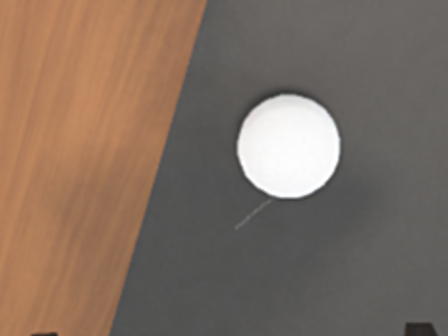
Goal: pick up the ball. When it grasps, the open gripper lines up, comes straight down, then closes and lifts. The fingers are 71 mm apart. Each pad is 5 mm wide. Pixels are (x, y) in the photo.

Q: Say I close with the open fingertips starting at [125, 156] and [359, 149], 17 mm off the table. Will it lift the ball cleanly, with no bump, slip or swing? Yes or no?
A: Yes
